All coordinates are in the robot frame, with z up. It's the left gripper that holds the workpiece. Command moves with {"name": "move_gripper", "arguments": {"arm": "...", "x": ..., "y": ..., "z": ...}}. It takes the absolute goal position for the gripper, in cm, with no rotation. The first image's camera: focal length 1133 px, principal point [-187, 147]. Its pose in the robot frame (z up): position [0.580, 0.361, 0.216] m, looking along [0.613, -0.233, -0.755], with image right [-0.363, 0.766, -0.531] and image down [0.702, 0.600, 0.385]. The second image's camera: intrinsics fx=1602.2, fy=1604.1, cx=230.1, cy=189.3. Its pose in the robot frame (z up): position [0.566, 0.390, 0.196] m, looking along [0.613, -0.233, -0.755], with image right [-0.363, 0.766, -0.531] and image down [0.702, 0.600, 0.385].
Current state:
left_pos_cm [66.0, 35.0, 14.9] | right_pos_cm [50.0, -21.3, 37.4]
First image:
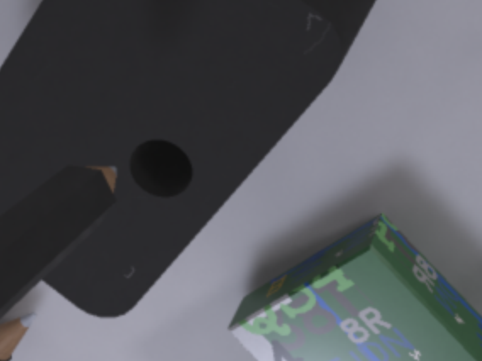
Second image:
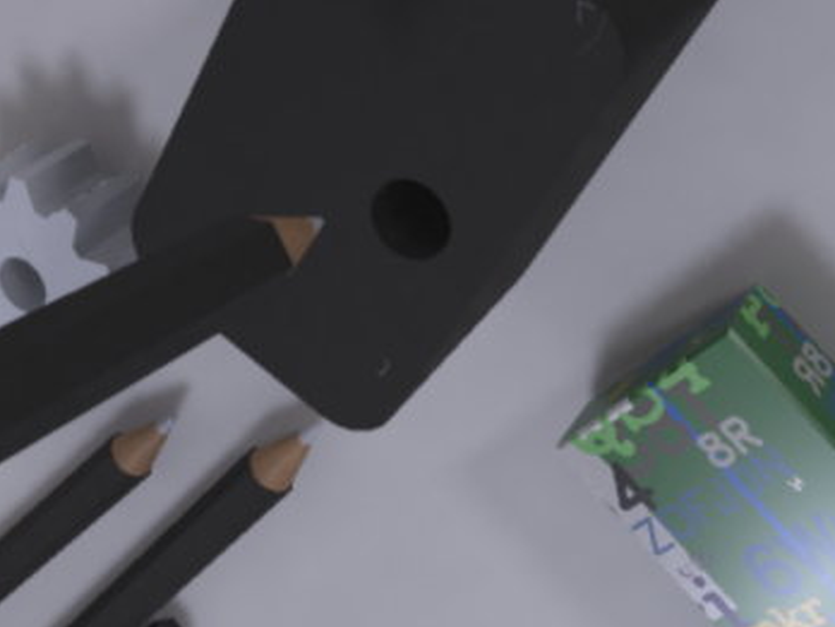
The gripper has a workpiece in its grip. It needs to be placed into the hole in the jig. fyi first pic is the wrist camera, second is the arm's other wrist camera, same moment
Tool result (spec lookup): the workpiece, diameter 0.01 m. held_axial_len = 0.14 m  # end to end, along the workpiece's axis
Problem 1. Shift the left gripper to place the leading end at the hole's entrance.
{"name": "move_gripper", "arguments": {"arm": "left", "x": 66.4, "y": 35.6, "z": 13.3}}
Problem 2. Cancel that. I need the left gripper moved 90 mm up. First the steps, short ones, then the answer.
Now at [66.0, 35.0, 14.9]
Move by [0.0, 0.0, 9.0]
x: 66.0 + 0.0 = 66.0
y: 35.0 + 0.0 = 35.0
z: 14.9 + 9.0 = 23.9
Answer: {"name": "move_gripper", "arguments": {"arm": "left", "x": 66.0, "y": 35.0, "z": 23.9}}
